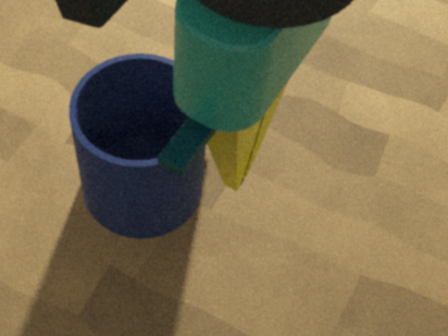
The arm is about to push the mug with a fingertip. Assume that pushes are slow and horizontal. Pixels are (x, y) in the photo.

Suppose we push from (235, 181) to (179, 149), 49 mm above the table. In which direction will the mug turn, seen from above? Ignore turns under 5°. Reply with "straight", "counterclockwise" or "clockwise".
straight
